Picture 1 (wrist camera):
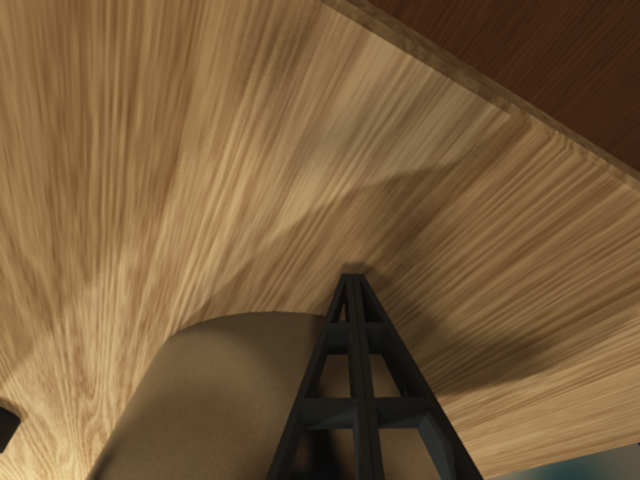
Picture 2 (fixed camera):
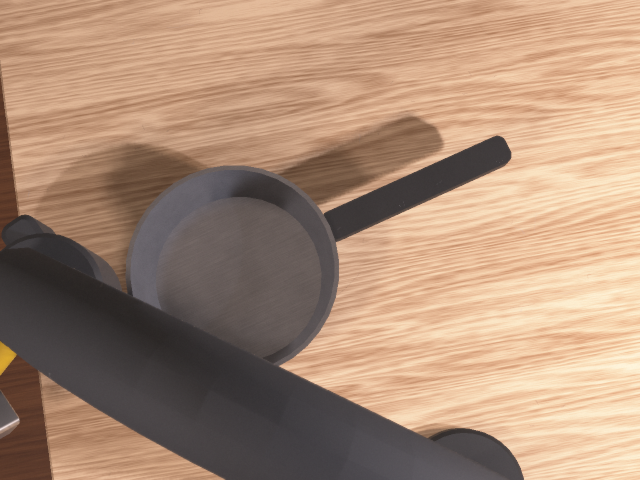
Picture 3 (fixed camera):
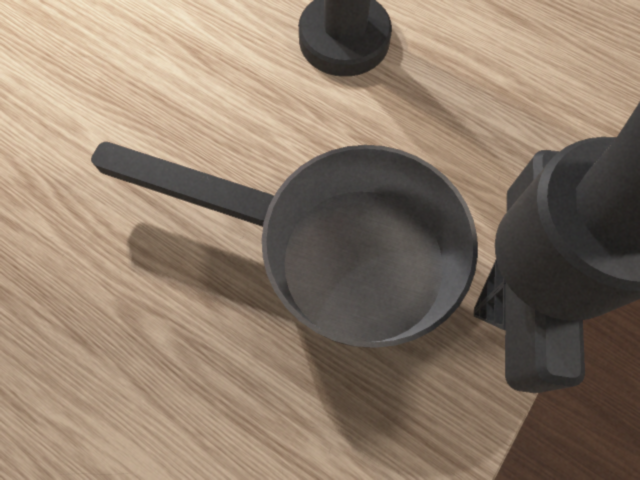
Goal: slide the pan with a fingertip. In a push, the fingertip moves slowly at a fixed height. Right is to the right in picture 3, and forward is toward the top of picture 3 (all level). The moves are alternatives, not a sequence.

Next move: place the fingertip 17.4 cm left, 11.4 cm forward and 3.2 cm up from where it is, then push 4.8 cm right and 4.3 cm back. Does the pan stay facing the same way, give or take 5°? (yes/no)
yes

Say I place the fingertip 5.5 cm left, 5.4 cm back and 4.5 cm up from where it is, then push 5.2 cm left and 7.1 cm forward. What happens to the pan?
It slides, and turns clockwise by about 15° (seen from above).

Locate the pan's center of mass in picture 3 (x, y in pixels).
[353, 251]

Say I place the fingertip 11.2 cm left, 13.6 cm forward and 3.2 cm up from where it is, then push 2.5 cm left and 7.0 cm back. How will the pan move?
It slides, and turns counterclockwise by about 25° (seen from above).

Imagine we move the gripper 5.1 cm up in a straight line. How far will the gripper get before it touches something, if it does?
All the way

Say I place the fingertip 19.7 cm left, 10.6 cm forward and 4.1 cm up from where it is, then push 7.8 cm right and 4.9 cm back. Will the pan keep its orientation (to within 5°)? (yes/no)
yes
